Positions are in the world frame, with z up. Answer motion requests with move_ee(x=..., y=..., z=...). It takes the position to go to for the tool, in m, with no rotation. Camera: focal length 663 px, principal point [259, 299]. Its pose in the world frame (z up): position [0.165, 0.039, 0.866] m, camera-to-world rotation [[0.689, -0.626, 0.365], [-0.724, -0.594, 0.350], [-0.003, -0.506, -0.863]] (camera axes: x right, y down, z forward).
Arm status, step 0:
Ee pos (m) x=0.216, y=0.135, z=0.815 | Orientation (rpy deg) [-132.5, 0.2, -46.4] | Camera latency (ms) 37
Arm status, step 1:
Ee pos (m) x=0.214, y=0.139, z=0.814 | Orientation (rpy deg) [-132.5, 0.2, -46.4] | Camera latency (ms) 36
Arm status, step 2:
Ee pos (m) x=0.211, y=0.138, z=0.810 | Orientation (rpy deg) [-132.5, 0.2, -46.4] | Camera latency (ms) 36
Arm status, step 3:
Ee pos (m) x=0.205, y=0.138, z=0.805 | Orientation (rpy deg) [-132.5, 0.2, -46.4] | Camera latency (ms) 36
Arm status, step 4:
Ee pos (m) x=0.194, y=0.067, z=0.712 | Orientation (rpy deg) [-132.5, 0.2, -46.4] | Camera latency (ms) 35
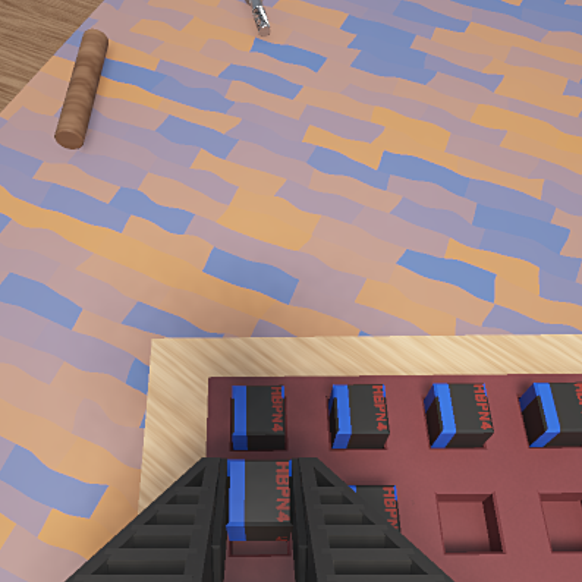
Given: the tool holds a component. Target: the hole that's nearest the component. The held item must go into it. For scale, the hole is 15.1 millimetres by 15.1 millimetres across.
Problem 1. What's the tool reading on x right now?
0.194 m

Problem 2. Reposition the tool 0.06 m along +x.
move_ee(x=0.254, y=0.067, z=0.712)

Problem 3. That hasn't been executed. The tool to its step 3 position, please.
move_ee(x=0.205, y=0.138, z=0.805)
